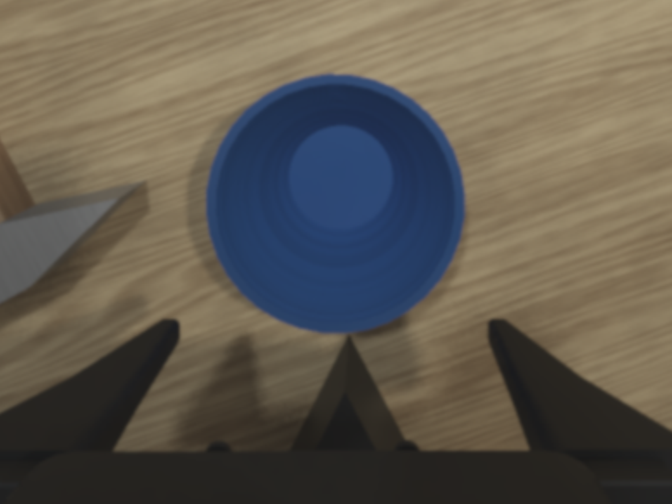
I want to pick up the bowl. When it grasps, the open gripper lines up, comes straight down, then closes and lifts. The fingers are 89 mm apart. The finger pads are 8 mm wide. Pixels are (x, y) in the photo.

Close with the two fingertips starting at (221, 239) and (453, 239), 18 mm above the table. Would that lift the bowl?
Yes
